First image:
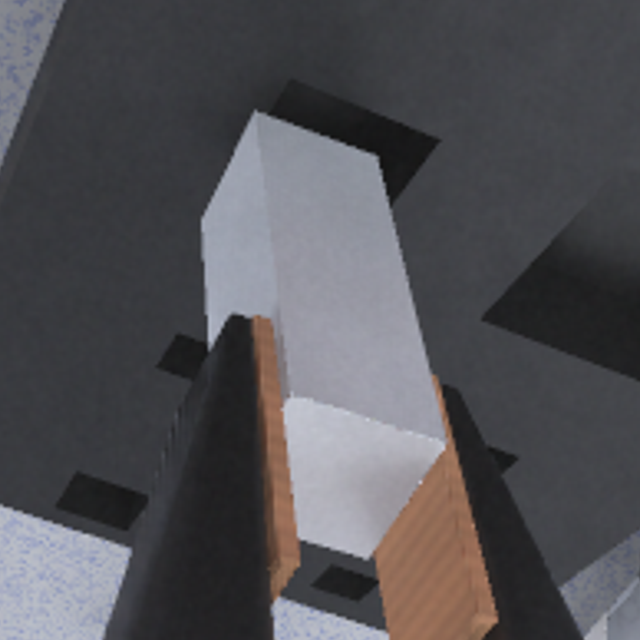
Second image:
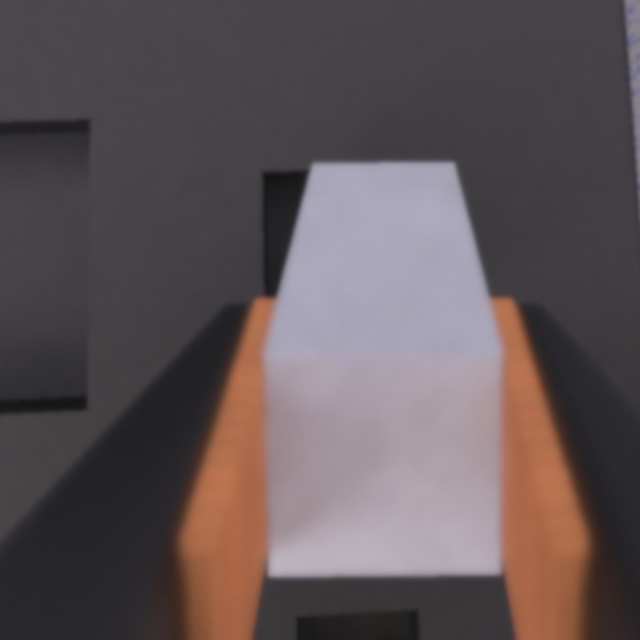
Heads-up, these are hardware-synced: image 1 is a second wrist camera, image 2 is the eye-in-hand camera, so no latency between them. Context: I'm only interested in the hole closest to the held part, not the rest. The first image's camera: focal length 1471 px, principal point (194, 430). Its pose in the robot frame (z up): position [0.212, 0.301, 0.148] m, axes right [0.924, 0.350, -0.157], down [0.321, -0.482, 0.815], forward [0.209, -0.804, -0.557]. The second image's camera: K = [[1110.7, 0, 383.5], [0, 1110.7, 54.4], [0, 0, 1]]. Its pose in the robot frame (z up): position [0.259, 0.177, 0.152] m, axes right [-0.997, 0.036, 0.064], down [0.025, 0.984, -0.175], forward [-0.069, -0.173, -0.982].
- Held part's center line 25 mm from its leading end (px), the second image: (384, 312)
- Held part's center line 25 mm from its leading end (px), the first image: (305, 308)
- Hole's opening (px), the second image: (346, 252)
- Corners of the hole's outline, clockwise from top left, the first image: (290, 77), (441, 139), (367, 237), (227, 183)

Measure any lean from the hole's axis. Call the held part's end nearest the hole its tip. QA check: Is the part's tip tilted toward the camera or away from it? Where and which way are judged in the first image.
The tip is tilted 16.4° away from the camera.
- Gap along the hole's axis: 5 mm
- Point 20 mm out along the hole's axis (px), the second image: (352, 251)
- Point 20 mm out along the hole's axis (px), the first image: (312, 286)
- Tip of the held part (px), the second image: (384, 231)
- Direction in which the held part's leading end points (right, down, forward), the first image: [-0.03, -0.64, 0.77]
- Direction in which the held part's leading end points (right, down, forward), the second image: [0.00, -0.15, 0.99]
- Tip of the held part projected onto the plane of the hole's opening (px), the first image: (292, 161)
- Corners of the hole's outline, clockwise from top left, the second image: (261, 171), (425, 166), (432, 333), (264, 341)

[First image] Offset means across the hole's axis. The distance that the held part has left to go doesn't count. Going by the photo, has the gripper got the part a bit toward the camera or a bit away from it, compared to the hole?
A bit away from the camera, 1 mm.

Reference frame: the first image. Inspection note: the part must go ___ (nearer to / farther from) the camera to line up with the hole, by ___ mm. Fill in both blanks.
Nearer to, 1 mm

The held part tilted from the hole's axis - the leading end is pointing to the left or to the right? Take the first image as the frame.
Left

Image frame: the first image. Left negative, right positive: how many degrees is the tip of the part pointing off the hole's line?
-9.6°

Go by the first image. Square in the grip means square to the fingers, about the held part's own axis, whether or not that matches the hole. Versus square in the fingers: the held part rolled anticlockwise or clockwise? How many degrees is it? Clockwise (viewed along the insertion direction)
0.5 deg anticlockwise
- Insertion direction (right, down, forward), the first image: [0.16, -0.82, 0.56]
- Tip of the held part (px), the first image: (287, 188)

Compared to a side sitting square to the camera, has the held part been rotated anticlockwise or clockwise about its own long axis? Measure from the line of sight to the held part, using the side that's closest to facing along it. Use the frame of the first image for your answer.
Clockwise
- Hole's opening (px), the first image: (331, 162)
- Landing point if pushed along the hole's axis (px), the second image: (381, 231)

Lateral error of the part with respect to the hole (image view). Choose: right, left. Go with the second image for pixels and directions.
Right

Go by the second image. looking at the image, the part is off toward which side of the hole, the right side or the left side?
the right side
